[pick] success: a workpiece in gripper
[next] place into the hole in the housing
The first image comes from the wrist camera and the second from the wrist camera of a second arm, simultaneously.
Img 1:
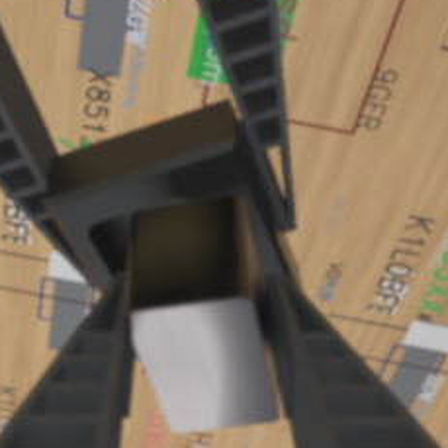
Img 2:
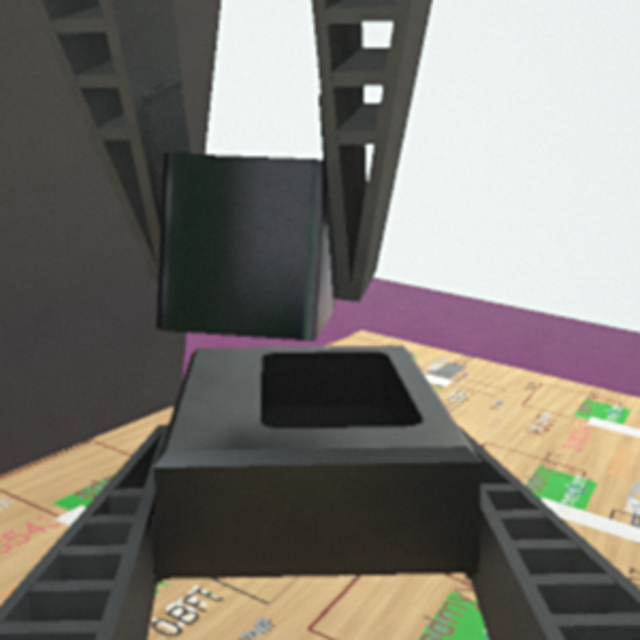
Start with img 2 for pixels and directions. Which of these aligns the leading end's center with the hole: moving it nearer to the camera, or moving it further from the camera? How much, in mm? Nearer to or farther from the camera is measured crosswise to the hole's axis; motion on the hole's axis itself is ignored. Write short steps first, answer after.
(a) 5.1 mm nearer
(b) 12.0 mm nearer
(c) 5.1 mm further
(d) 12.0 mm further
Img 2: leading end at [256, 317], hole at [332, 384]
Img 1: leading end at [204, 268], hole at [168, 275]
Let g be the gap along the axis, d the offset away from img 2's camera, and s the offset to the right in img 2
s ≈ -10.9 mm
In img 2 it looks 8.9 mm out along the axis: 0.95 g + 0.31 d + 0.01 s = 8.9
In img 1 it looks -1.3 mm out along the axis: 0.7 g + 0.68 d + 0.23 s = -1.3
Solving: g = 13.4 mm, d = -12.0 mm
Answer: d

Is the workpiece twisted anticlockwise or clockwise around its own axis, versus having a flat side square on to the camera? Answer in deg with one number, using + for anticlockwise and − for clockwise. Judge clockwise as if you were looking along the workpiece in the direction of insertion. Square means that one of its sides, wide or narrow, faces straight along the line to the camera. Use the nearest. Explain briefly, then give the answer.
Across its leading end, its midline runs from [188, 312] to [326, 322]
Square to the camera, that would run from [186, 314] to [326, 320]
So it's rolled about 9° clockwise
Answer: -9

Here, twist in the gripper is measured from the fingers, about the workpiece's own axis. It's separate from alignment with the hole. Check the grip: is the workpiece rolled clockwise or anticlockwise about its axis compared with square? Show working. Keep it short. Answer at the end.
Across its leading end, its midline runs from [188, 312] to [326, 322]
Square in the fingers, that would run from [193, 311] to [323, 324]
So it's rolled about 13° anticlockwise
Answer: Anticlockwise

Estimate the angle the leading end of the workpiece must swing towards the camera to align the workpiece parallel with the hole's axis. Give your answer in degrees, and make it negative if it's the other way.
-5

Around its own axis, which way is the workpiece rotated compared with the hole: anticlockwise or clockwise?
Clockwise

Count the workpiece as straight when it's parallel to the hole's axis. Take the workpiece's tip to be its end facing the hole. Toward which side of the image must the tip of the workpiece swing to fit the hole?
Right

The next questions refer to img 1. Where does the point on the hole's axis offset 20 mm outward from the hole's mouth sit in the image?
[169, 353]

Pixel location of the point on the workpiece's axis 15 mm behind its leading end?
[206, 339]

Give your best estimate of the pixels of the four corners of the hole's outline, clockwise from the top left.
[82, 227], [187, 194], [247, 320], [152, 346]

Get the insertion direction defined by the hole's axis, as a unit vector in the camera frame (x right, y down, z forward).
[-0.03, -0.51, 0.86]

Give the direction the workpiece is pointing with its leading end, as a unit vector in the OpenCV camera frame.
[0.00, -0.60, 0.80]

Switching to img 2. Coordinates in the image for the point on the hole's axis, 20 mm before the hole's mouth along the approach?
[332, 255]

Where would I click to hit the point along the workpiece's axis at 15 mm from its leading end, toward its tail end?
[261, 208]

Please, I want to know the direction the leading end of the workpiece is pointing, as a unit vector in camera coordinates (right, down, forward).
[-0.05, 1.00, 0.03]

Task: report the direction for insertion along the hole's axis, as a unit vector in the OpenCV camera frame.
[0.01, 0.99, 0.13]

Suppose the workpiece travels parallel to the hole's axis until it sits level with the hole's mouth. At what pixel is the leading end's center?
[258, 411]

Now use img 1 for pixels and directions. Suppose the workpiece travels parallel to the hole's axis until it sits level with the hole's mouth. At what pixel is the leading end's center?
[201, 219]

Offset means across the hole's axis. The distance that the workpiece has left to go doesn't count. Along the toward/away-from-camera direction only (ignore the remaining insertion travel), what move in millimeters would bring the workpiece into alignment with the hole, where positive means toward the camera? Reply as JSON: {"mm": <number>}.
{"mm": -14.7}

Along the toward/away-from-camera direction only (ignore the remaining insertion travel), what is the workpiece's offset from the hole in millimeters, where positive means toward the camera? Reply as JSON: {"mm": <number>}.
{"mm": 14.7}
